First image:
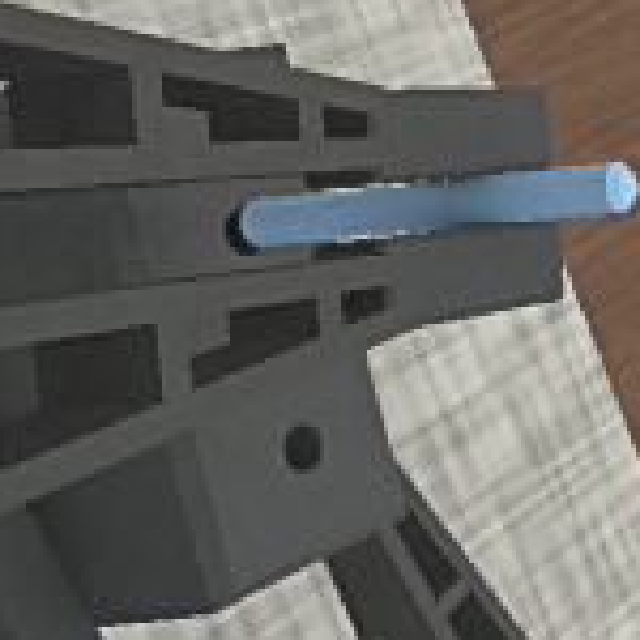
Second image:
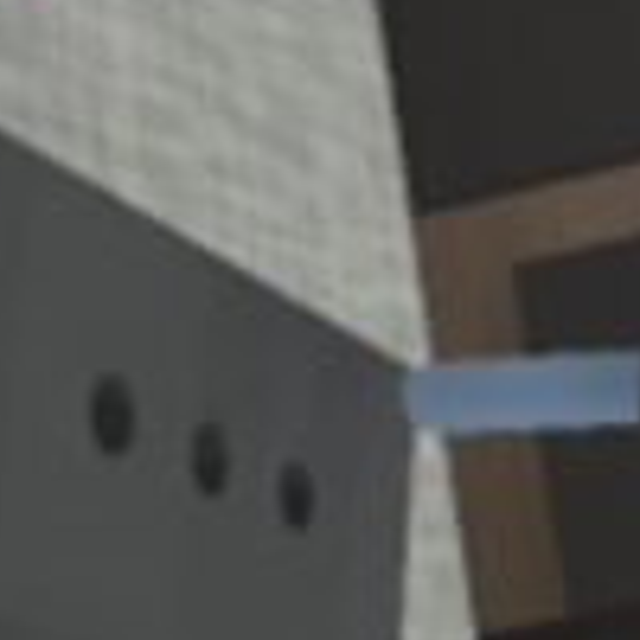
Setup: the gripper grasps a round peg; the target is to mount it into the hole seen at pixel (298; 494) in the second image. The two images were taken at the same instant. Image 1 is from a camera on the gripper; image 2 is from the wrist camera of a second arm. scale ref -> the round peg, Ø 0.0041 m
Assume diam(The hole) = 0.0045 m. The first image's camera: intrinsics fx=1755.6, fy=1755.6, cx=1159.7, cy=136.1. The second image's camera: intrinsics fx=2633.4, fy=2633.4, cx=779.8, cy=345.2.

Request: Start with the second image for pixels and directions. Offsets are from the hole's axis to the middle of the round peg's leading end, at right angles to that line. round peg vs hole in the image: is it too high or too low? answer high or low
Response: high
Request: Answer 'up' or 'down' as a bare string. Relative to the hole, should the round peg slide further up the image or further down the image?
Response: down
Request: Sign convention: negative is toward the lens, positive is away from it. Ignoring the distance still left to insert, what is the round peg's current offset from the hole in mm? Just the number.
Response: 2
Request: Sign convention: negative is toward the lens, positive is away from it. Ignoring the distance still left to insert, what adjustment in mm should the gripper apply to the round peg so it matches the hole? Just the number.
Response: -2
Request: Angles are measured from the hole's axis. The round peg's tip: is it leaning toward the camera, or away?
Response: away
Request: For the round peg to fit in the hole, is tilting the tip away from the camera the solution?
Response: No
